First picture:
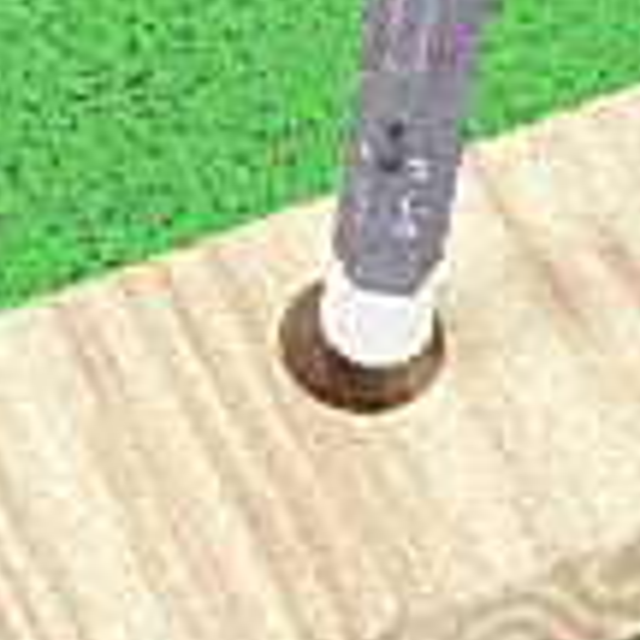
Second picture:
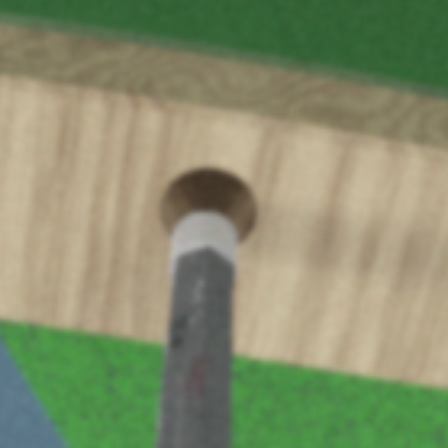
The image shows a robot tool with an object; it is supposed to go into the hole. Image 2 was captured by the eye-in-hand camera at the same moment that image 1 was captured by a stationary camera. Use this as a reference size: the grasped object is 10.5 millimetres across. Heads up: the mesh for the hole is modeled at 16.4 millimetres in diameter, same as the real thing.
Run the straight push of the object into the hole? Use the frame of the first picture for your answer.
Yes. It's lined up and straight, so guide it straight in.
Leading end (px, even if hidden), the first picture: [375, 323]
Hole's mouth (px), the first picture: [362, 342]
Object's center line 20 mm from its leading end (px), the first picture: [394, 204]
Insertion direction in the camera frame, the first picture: [-0.06, 0.61, 0.79]
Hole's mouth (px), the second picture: [208, 211]
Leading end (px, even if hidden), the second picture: [205, 237]
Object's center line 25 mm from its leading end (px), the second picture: [200, 319]
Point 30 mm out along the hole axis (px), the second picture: [202, 304]
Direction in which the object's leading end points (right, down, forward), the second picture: [0.00, -0.59, 0.81]
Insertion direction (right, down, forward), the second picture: [0.00, -0.59, 0.81]
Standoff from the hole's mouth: 0.6 cm
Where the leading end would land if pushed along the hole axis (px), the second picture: [206, 220]
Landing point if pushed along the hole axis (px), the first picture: [370, 357]
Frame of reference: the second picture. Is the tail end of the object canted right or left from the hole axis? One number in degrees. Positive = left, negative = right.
0
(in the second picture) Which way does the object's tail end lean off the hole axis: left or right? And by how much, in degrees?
0 degrees
